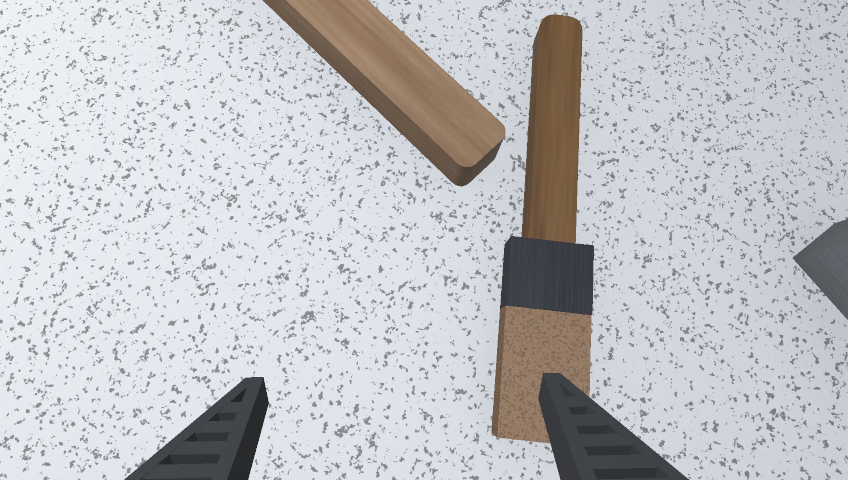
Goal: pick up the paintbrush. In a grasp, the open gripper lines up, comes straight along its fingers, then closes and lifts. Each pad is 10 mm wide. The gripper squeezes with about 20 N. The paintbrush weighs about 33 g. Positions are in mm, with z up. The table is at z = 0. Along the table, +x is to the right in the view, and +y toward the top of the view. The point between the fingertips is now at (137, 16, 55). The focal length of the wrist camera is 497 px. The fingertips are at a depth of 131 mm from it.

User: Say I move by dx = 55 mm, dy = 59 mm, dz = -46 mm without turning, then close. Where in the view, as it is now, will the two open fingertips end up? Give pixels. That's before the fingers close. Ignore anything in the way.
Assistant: (456, 225) and (640, 225)

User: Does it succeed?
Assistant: Yes

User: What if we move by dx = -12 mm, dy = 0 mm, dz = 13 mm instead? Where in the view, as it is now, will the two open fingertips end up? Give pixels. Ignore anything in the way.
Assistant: (198, 392) and (504, 388)

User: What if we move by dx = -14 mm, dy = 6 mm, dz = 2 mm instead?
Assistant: (213, 366) and (490, 362)

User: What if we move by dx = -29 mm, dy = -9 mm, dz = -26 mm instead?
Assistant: (189, 416) and (426, 412)

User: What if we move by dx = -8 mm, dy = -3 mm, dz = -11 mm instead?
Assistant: (247, 400) and (503, 396)

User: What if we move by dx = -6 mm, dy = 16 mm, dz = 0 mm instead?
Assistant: (248, 326) and (515, 323)
